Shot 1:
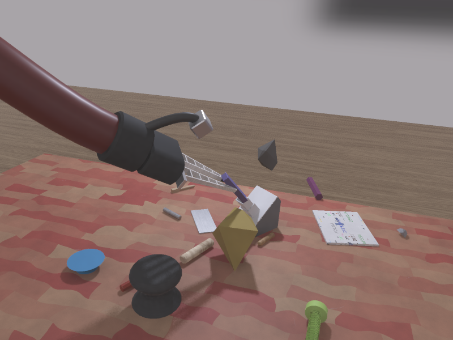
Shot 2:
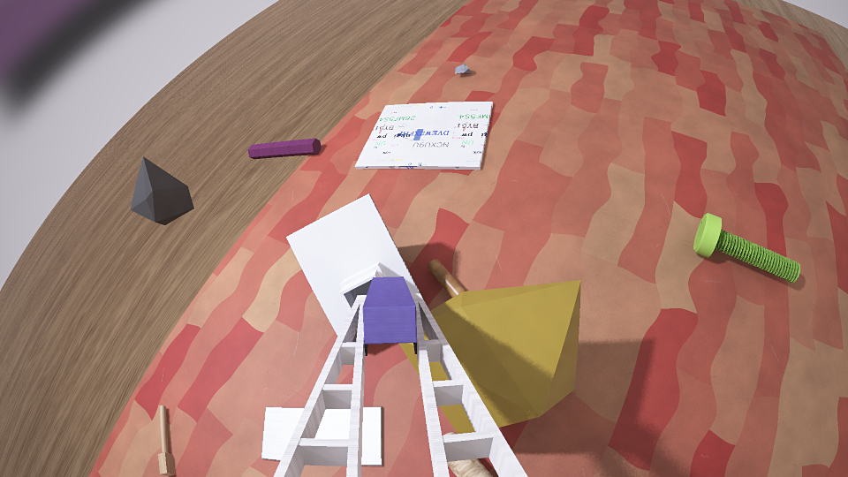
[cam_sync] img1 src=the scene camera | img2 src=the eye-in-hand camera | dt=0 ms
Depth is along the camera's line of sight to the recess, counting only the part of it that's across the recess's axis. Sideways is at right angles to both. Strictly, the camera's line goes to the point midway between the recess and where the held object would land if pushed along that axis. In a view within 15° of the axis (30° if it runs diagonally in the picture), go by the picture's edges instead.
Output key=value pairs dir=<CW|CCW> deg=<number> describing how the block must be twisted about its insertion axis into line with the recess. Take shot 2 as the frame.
dir=CCW deg=26
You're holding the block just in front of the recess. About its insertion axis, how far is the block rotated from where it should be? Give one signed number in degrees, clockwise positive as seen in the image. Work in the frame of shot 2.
+26°
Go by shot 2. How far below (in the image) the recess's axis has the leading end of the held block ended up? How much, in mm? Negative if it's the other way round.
-6.0
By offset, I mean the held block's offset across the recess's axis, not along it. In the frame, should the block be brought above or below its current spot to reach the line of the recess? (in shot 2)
Below
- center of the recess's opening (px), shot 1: (241, 198)
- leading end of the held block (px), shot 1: (244, 199)
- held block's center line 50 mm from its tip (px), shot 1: (231, 184)
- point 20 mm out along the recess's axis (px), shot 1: (236, 193)
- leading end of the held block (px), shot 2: (388, 287)
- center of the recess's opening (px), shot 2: (364, 297)
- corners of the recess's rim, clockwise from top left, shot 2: (343, 294), (373, 278), (385, 301), (355, 316)
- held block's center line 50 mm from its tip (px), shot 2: (389, 307)
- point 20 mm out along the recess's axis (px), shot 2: (361, 305)
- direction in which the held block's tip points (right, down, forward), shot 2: [-0.10, 0.00, 1.00]
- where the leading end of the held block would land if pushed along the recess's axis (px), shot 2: (388, 285)
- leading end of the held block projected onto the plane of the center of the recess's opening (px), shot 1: (246, 201)
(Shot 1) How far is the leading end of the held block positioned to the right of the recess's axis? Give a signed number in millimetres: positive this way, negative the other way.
3.0
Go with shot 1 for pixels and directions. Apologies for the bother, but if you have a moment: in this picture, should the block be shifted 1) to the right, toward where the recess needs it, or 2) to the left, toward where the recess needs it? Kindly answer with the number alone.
2
